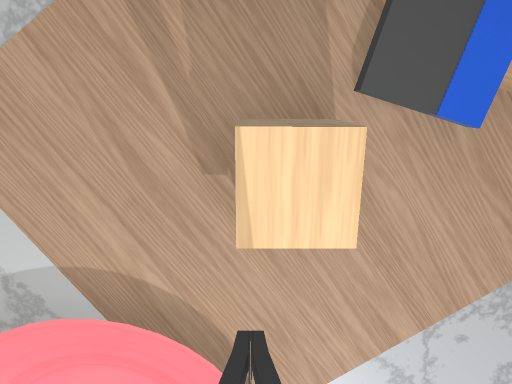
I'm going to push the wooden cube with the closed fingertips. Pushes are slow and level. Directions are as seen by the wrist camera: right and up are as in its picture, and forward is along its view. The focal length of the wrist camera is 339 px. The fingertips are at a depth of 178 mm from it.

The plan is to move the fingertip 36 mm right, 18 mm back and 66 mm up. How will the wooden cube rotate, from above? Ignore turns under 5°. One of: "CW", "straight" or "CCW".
CCW

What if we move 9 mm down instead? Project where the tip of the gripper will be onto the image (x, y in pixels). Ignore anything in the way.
(250, 357)

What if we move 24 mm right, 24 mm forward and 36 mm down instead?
(290, 383)

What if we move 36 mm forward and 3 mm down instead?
(251, 318)

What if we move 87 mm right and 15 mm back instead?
(432, 353)
